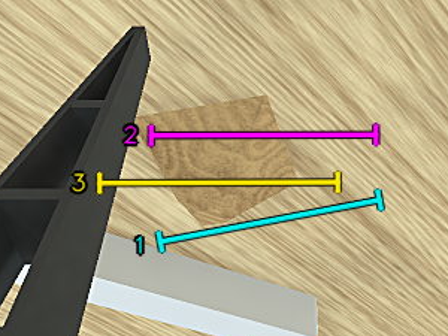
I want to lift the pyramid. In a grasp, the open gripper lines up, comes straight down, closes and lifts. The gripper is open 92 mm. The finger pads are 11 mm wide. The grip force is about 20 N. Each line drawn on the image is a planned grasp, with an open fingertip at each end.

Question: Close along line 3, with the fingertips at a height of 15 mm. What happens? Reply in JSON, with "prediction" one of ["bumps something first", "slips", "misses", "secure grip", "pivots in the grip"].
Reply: {"prediction": "slips"}
